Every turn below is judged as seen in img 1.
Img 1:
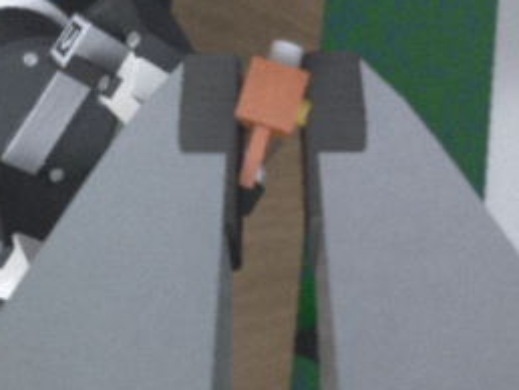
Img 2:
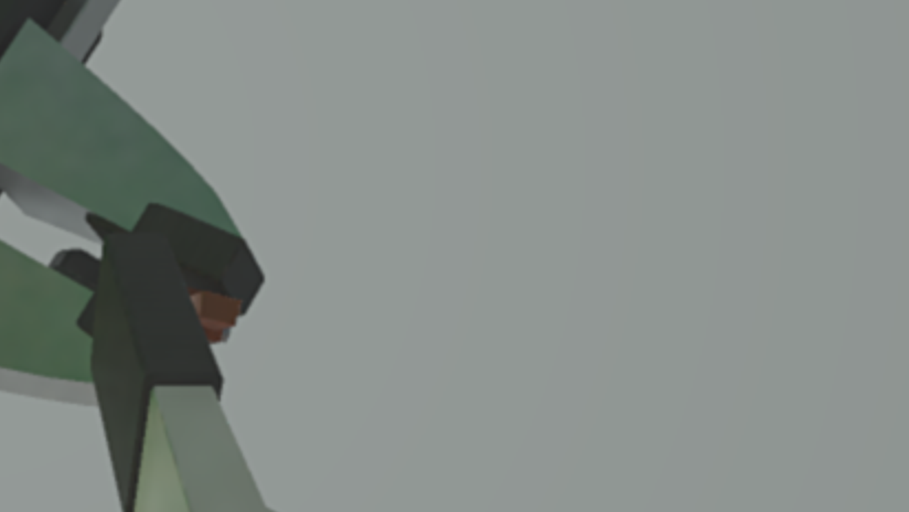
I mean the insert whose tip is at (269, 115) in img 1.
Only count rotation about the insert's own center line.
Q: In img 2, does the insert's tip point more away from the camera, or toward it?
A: toward
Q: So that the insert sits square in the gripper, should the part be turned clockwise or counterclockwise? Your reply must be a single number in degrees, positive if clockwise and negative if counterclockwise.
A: -18
